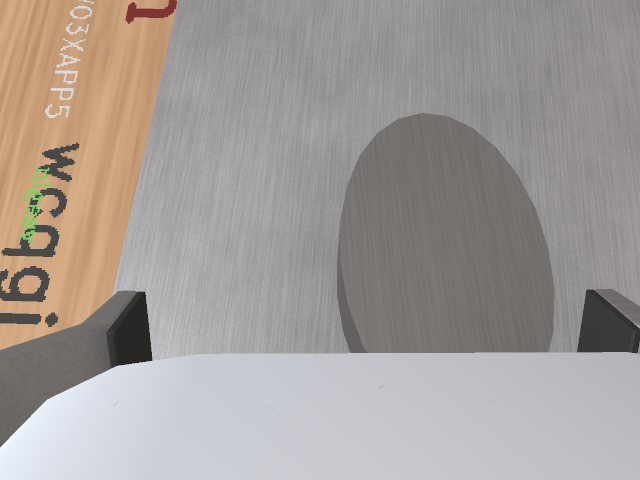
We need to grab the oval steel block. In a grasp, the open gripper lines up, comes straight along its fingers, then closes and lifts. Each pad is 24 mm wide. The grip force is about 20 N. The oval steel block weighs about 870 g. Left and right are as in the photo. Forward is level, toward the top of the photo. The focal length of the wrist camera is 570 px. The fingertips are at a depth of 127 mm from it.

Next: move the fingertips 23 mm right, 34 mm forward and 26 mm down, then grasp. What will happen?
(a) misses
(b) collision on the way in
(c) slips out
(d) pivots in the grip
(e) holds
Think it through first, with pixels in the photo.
Open fingertips: (270, 241) and (600, 239)
Their height above the table: 16 mm
Way in: clear.
The fingers overlap it by 30 mm from their tips.
Width at the pads: 53 mm
Once gripped, the pads press on it head-on.
Weight: about 870 g
Center of mass: (433, 274)
The pads can hold that.
Answer: e
